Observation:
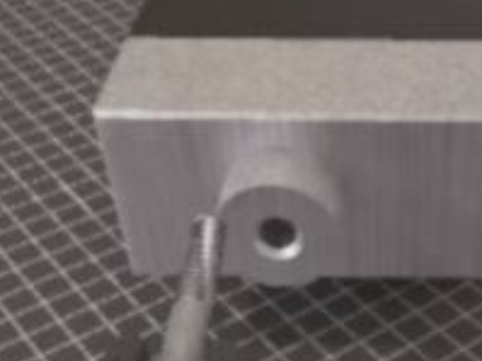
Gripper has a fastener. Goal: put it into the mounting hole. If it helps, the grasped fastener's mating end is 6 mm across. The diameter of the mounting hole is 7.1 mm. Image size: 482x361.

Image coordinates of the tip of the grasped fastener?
[210, 228]
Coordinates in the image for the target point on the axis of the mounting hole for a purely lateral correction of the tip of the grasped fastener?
[272, 264]
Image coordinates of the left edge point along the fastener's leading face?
[193, 224]
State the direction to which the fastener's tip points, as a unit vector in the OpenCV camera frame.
[-0.02, -0.68, 0.73]
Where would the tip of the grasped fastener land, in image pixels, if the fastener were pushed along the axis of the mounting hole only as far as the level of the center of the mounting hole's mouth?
[217, 202]
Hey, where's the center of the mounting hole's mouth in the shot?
[276, 238]
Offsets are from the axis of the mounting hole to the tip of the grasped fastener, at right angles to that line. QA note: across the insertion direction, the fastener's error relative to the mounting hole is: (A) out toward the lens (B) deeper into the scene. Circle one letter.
A
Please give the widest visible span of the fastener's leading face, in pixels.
35
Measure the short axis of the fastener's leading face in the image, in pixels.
27
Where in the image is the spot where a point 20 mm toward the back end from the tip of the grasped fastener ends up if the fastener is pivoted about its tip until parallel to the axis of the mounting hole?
[190, 305]
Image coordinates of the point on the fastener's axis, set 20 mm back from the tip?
[193, 304]
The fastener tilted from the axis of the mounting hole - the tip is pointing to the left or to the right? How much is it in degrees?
1 deg left
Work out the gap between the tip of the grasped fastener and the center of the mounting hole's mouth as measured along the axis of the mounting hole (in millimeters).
7.7
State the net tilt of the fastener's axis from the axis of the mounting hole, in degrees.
1
